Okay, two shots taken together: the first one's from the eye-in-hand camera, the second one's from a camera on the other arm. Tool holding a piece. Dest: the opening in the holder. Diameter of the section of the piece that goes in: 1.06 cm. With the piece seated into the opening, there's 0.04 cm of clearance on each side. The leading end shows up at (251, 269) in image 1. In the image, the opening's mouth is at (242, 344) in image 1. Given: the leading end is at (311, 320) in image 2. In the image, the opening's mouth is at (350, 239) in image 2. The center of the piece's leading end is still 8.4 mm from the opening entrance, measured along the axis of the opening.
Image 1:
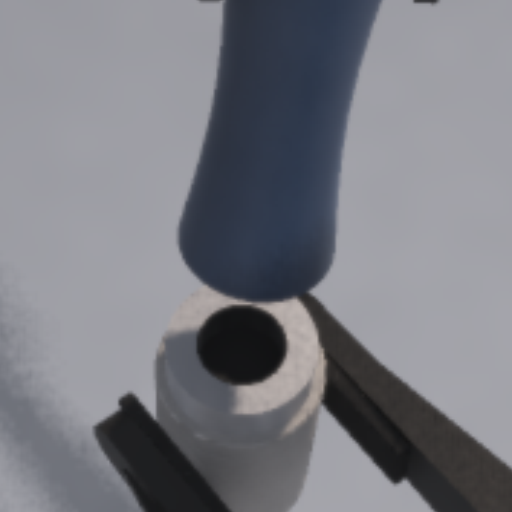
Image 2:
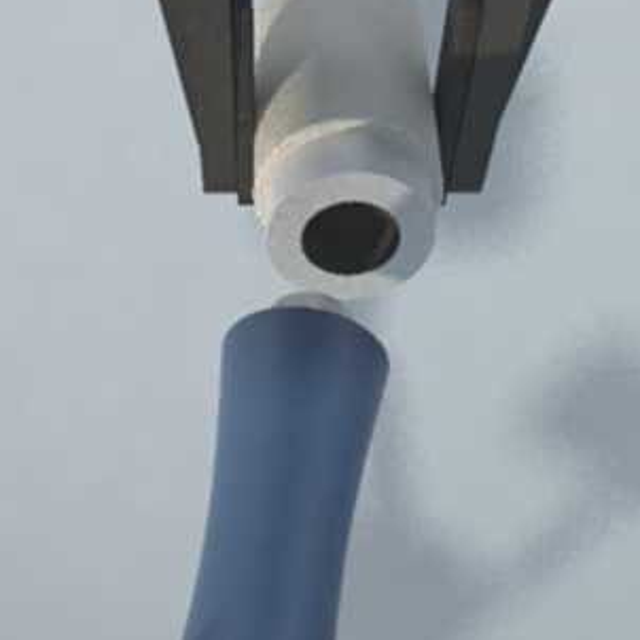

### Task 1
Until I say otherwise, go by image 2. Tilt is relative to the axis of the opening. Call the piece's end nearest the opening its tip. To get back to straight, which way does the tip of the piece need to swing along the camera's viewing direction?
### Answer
Away from the camera
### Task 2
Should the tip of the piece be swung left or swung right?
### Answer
It should be swung left.
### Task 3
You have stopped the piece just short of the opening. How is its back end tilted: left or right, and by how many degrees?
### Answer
Left, 9°
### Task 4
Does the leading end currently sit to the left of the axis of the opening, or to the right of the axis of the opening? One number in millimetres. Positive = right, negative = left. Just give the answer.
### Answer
-4.8
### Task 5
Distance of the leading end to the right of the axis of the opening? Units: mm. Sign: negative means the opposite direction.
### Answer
-4.8
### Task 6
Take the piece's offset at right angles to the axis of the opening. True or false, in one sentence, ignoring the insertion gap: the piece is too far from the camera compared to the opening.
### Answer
True, it is too far from the camera.
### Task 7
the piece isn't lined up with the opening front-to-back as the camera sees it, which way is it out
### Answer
back, away from the camera
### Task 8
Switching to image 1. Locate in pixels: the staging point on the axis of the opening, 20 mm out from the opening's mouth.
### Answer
(247, 267)
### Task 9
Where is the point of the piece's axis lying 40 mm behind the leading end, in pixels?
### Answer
(295, 30)
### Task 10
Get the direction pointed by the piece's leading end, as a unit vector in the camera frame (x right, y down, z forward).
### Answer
[-0.10, 0.53, 0.85]
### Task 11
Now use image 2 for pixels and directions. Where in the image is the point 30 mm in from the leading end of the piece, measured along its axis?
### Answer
(274, 550)
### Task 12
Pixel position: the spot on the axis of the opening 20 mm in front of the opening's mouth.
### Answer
(357, 372)
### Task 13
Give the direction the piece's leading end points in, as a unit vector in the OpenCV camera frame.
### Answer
[0.14, -0.86, 0.48]
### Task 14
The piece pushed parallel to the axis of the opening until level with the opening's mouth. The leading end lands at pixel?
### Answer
(310, 268)
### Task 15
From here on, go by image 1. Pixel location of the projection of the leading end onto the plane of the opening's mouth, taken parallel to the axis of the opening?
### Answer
(248, 301)
